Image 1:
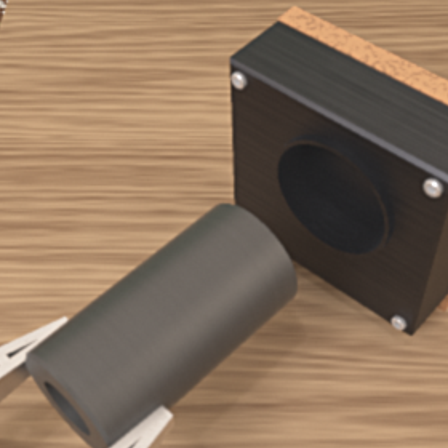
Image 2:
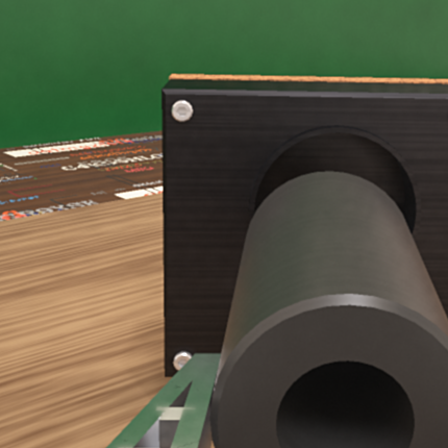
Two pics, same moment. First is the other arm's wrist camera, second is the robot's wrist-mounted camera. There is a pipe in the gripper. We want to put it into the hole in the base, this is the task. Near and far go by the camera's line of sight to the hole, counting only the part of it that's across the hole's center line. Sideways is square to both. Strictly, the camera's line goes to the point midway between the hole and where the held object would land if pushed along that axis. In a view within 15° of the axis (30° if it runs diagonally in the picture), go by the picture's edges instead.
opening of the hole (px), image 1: (329, 200)
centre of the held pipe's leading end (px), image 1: (252, 253)
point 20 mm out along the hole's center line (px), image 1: (291, 236)
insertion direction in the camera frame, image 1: [0.65, -0.61, 0.45]
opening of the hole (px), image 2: (335, 212)
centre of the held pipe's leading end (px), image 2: (328, 252)
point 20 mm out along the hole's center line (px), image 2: (344, 234)
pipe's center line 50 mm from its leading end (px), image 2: (337, 348)
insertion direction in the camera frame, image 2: [-0.08, -0.20, 0.98]
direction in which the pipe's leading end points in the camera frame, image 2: [-0.01, -0.21, 0.98]
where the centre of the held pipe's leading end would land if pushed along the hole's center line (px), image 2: (316, 214)
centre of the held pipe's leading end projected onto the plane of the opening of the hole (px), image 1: (316, 194)

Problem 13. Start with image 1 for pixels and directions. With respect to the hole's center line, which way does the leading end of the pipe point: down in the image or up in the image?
down

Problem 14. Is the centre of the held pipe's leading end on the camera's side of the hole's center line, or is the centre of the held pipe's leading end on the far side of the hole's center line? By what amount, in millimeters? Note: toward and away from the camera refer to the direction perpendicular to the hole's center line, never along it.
far side, 2.7 mm

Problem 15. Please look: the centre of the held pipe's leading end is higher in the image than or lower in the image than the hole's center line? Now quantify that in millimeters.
higher, 4.5 mm

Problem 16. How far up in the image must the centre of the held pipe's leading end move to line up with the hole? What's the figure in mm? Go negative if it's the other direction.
-4.5

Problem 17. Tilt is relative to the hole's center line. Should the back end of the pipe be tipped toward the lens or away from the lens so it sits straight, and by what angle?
Toward the lens, 2°
